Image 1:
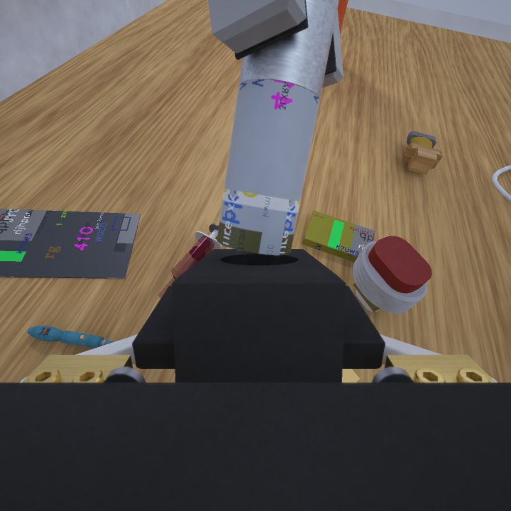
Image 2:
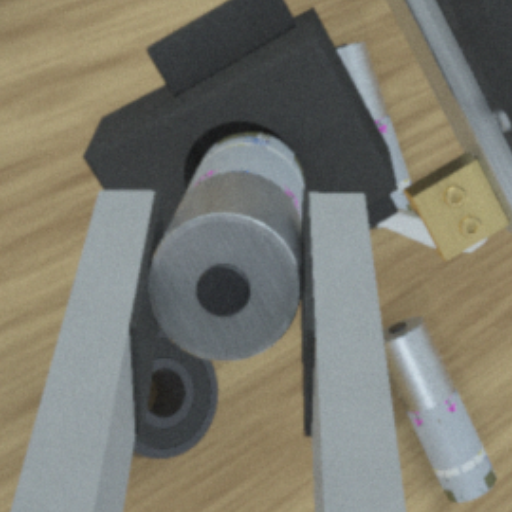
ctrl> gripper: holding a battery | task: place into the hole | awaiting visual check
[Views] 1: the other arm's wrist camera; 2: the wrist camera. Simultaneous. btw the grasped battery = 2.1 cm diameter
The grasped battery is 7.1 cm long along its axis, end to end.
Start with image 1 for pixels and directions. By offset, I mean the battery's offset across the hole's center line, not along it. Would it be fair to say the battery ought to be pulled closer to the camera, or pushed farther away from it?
pushed
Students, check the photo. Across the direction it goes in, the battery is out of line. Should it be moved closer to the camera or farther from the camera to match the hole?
Farther
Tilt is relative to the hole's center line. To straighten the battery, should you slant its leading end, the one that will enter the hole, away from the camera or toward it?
toward
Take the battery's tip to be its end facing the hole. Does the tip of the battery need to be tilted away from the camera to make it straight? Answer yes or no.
no
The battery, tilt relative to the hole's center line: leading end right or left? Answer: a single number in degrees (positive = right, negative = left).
-9
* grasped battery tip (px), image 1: [253, 246]
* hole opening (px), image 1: [259, 258]
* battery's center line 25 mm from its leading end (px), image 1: [268, 155]
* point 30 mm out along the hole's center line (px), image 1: [259, 151]
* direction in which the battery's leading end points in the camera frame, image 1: [-0.17, 0.97, 0.20]
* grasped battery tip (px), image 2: [250, 185]
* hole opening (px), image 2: [240, 175]
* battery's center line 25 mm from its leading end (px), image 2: [243, 214]
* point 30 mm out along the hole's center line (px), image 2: [233, 238]
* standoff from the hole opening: 4 mm
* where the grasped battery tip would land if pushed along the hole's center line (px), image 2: [251, 178]
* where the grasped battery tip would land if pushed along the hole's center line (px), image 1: [253, 259]
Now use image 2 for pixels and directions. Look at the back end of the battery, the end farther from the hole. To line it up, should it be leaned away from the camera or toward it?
Away
